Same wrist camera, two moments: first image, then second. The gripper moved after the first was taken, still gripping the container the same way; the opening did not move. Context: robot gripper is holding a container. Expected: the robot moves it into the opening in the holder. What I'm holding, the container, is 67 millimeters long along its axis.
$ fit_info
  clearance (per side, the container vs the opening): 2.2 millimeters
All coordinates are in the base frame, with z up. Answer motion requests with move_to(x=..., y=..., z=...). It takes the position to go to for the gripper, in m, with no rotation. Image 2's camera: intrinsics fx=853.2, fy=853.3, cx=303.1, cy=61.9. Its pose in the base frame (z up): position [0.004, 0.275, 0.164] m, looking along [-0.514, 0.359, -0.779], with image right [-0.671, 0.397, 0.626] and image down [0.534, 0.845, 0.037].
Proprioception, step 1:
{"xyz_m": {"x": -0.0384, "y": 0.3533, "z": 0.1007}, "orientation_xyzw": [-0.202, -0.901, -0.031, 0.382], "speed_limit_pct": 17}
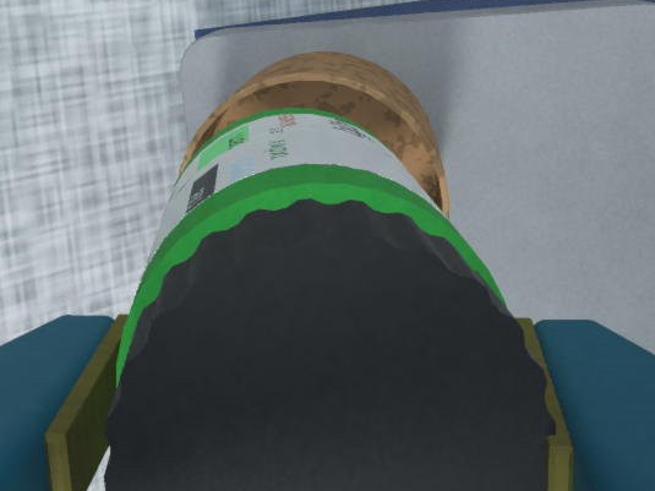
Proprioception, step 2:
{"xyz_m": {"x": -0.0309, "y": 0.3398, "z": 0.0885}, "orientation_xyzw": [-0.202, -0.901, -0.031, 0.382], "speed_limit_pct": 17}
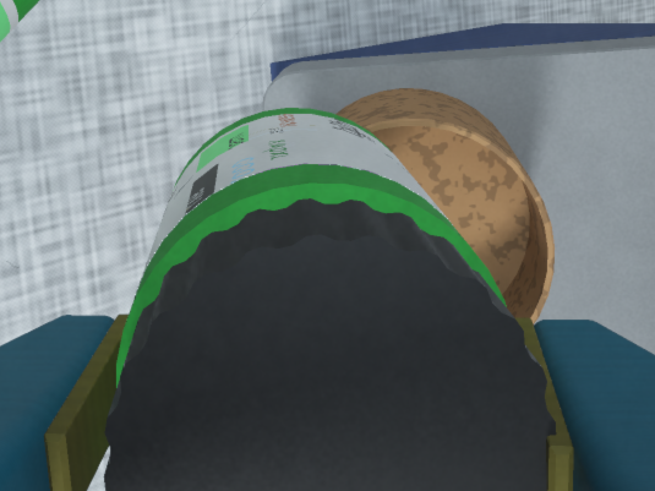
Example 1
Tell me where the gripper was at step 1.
{"x": -0.0384, "y": 0.3533, "z": 0.1007}

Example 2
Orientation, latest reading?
[-0.202, -0.901, -0.031, 0.382]
